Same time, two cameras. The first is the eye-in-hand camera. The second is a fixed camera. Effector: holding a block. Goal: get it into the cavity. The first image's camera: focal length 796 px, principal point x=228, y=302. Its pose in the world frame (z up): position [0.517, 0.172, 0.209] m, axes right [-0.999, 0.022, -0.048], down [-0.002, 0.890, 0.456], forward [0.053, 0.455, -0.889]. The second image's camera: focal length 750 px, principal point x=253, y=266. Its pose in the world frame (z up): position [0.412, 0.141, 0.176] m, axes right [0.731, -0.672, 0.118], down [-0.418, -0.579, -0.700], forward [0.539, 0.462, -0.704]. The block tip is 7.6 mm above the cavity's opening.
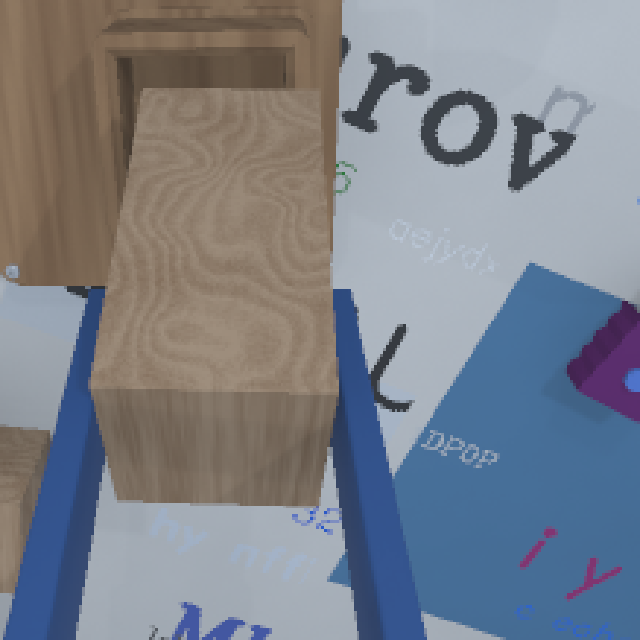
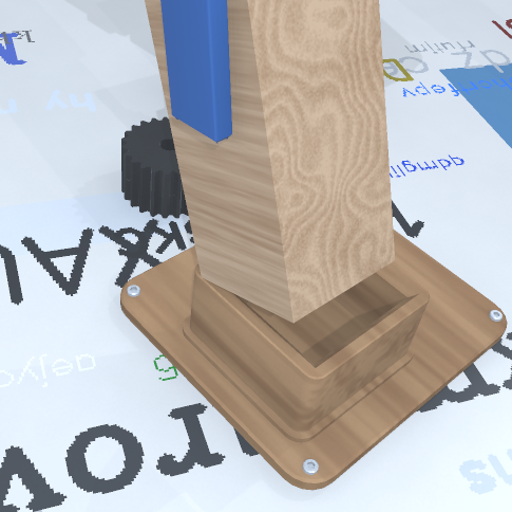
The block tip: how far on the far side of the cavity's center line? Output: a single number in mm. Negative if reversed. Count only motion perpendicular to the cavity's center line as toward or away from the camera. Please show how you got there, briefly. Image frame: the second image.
The second image: tip at x=296, y=269, cavity at x=313, y=281
The first image: tip at x=231, y=157, cavity at x=202, y=141
Let g be the gap along the axis, d the offset away from the second image's camera, and s the offset to the right in the second image
s ≈ -5.2 mm
In the second image it looks 2.0 mm out along the axis: 0.71 g + 0.71 d + 0.01 s = 2.0
In the first image it looks 7.0 mm across the axis (right is positive): -0.61 d - 0.79 s = 7.0
Solving: g = 7.6 mm, d = -4.7 mm
Final answer: -4.7
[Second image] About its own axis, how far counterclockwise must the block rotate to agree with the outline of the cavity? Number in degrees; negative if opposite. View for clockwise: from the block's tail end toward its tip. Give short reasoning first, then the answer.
Across its tip, its midline runs from x=244, y=299 to x=344, y=242
Matched to the cavity, that would run from x=245, y=299 to x=342, y=241
So it's rolled about 2° clockwise
Final answer: 2
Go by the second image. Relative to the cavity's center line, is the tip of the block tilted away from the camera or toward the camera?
Toward
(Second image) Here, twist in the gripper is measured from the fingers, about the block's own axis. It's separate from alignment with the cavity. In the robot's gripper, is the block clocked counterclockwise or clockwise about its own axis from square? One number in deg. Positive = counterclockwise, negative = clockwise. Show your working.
Across its tip, its midline runs from x=244, y=299 to x=344, y=242
Square in the fingers, that would run from x=244, y=299 to x=344, y=242
So it's rolled about 0°
Final answer: 0
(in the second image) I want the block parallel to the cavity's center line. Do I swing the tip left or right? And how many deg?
18° left
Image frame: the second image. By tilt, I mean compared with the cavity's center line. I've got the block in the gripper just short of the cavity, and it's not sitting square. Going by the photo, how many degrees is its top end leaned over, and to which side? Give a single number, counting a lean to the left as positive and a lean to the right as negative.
18°
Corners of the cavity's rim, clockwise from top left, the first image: x=114, y=58, x=286, y=55, x=284, y=218, x=127, y=218
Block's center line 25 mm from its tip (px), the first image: x=227, y=237
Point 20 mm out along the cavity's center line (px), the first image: x=195, y=168
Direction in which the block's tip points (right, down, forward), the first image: [0.04, -0.76, 0.65]
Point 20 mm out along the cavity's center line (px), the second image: x=327, y=227
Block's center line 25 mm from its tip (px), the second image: x=284, y=181
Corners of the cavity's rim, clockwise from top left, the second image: x=216, y=270, x=312, y=217, x=409, y=292, x=315, y=359
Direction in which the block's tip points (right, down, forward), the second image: [0.14, 0.87, 0.48]
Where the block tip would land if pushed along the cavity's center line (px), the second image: x=292, y=289
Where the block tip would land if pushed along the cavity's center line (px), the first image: x=232, y=147
